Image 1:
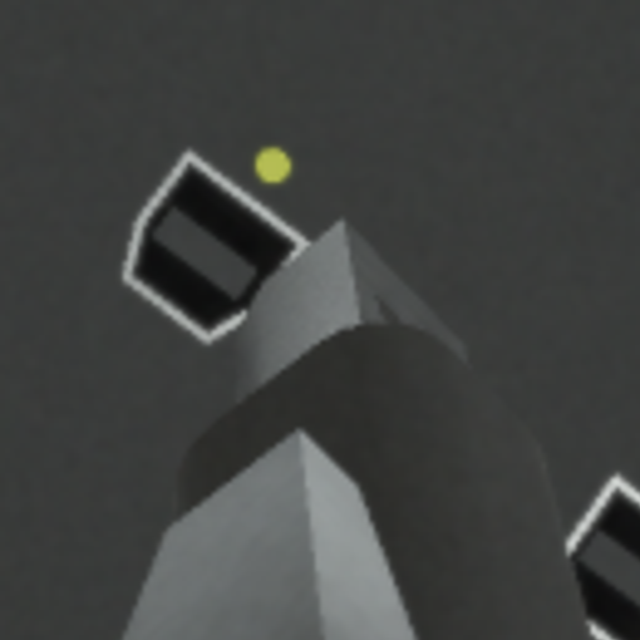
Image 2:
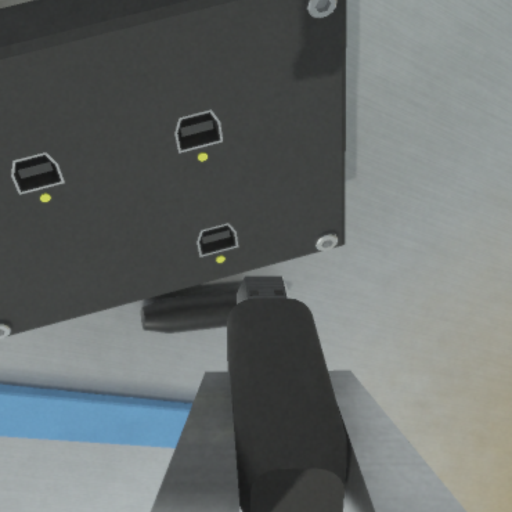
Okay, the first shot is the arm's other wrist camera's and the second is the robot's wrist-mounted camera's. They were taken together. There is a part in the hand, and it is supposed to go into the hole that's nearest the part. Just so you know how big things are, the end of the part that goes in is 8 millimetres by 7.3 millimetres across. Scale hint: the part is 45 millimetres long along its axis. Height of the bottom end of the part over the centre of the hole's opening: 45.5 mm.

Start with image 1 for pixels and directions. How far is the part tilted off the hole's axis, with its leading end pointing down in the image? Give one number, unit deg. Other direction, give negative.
-25.1

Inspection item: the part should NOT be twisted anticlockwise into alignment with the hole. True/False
False

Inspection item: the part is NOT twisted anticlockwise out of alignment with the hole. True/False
True

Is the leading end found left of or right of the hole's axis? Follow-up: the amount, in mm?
left, 1.5 mm

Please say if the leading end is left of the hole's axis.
yes

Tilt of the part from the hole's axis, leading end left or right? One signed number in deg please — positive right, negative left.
6.8

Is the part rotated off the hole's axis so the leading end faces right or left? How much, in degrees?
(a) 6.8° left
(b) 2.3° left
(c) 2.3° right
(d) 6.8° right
d

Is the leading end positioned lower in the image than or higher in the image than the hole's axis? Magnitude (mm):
lower, 2.3 mm

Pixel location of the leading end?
(338, 330)

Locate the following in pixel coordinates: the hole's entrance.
(206, 253)

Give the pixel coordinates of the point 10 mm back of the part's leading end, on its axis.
(355, 450)

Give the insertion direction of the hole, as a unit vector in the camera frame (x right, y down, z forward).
[-0.12, 0.05, 0.99]

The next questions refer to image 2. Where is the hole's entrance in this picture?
(198, 130)

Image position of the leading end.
(263, 296)

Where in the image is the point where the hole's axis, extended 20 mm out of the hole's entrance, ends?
(223, 198)

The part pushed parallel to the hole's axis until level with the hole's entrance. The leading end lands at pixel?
(195, 120)

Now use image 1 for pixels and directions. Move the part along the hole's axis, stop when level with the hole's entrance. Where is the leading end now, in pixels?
(181, 291)

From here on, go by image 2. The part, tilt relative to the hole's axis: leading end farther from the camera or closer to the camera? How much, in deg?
farther, 25.6°

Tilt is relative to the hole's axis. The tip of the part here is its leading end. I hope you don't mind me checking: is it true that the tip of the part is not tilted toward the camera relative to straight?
Yes
